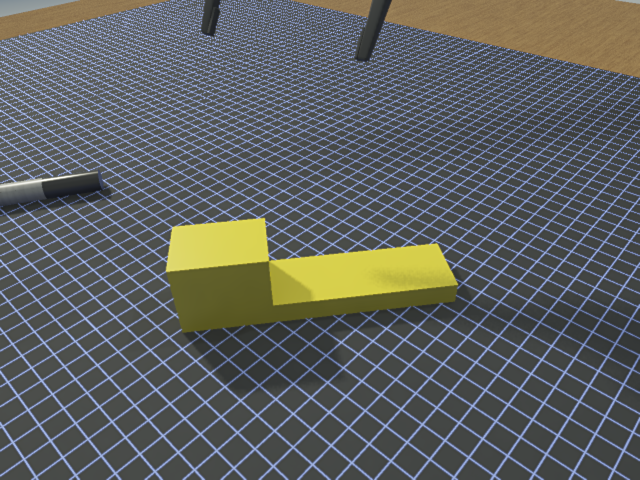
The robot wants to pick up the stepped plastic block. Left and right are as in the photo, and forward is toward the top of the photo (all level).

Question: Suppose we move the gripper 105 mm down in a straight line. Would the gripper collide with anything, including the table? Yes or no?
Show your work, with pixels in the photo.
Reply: Path of the gripper's tip: (278, 46) to (289, 206)
Height above the table: 124 mm to 19 mm
Nothing is in the way.
Answer: No
